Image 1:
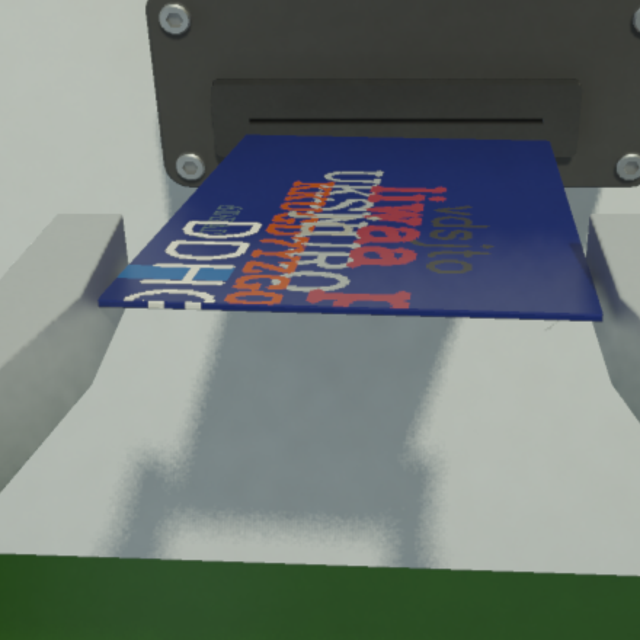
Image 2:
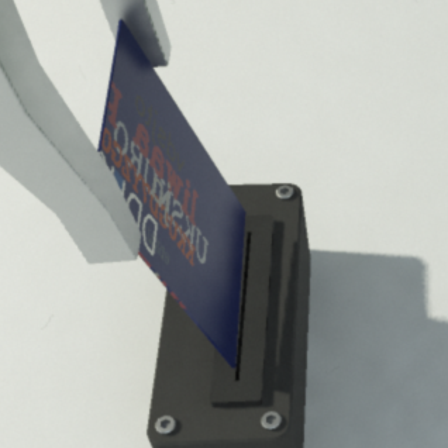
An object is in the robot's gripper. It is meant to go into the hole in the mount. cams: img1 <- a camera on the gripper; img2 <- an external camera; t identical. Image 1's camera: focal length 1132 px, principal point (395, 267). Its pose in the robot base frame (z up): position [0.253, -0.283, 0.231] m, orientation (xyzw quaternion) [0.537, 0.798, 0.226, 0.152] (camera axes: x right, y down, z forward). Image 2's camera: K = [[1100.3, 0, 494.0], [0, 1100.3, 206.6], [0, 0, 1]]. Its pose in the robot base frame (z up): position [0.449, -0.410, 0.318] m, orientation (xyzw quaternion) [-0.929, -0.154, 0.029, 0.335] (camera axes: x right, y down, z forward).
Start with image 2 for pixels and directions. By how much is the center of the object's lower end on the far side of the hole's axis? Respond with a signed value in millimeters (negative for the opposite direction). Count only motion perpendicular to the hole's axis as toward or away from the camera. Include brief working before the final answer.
Image 2: leading end at (239, 286), hole at (243, 302)
Image 1: leading end at (396, 139), hole at (396, 121)
Let g be the gap along the axis, d the offset away from image 2's camera, and s the offset to the right in image 2
s ≈ -0.1 mm
In image 2 it looks 4.8 mm out along the axis: 0.58 g + 0.82 d = 4.8
In image 1 it looks 0.0 mm across the axis (right is positive): 0.97 d + 0.24 s = 0.0
Solving: g = 8.2 mm, d = 0.0 mm
Answer: 0.0
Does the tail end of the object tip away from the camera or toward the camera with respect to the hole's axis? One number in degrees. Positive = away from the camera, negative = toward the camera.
0
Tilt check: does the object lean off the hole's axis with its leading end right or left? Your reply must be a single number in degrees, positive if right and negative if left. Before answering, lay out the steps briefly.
Leading end at (239, 286)
50 mm back along its center line: (170, 190)
If it were straight, that would be at (214, 176)
The difference has a component of 46.5 px left
At about 3.98 px/mm, that's 46.5 / 3.98 = 11.7 mm
Its tail end leans asin(11.7 / 50) = 14° that way, so its leading end points right
Answer: 14
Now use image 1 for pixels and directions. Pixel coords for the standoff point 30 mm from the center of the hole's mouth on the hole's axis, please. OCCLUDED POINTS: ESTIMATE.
(396, 198)
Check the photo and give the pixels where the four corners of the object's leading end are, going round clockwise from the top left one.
(254, 134), (541, 140), (541, 145), (254, 139)
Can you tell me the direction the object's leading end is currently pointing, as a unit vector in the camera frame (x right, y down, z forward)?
[0.06, -0.32, 0.95]
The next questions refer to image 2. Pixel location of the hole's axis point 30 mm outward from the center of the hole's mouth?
(229, 242)
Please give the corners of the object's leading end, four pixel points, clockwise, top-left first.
(242, 216), (245, 215), (236, 364), (233, 364)
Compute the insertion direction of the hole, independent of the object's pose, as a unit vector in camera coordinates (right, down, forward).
[-0.05, 0.63, 0.77]
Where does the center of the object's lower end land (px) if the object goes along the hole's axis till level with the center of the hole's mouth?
(243, 302)
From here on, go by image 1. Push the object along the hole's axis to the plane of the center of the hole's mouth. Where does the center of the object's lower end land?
(396, 120)
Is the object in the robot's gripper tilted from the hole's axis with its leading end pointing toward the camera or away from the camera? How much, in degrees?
away, 13 deg
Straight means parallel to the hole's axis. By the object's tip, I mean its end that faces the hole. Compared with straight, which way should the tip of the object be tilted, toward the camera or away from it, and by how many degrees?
Toward the camera, 13°
